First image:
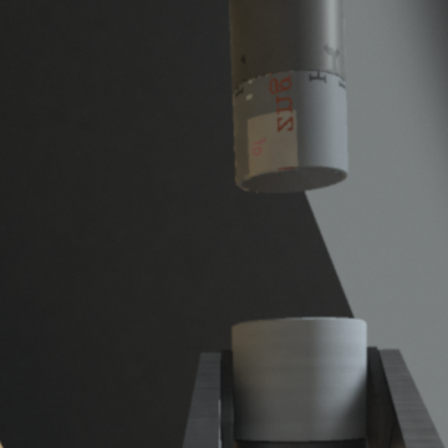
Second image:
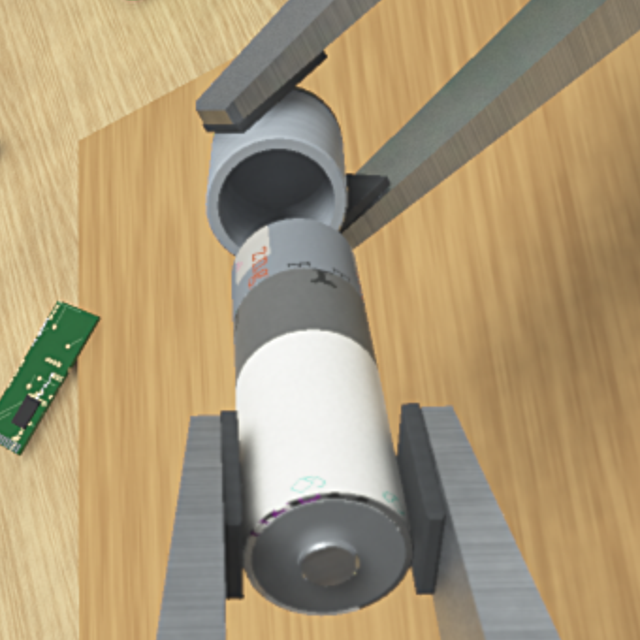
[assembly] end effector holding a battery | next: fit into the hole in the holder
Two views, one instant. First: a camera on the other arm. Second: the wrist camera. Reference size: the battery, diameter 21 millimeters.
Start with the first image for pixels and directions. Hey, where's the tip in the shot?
[291, 182]

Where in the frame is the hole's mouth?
[298, 323]

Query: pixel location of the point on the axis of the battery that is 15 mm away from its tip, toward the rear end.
[289, 99]

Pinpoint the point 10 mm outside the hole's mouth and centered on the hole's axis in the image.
[298, 271]

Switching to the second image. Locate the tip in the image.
[293, 275]

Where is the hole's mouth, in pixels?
[276, 205]

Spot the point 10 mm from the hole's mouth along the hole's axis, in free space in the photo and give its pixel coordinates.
[275, 230]

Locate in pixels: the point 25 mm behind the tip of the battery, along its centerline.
[303, 357]

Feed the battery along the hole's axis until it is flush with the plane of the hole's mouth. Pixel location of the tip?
[293, 204]

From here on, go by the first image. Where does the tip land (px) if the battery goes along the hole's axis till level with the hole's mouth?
[292, 322]

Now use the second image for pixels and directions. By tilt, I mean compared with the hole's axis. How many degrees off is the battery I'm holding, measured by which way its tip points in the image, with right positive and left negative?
-3°

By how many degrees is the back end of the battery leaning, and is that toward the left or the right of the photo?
3°, toward the right.
